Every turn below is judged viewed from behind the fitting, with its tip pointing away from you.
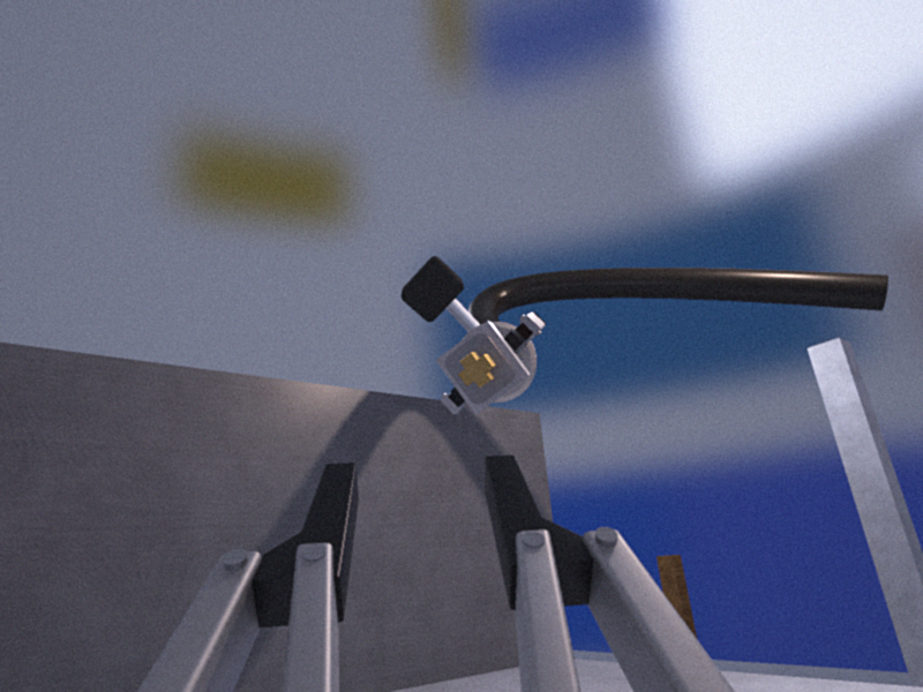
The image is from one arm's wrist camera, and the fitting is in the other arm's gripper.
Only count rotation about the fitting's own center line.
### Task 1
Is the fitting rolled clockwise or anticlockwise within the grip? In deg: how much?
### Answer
Anticlockwise, 8°
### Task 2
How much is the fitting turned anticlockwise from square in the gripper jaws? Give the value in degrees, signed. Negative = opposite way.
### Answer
+8
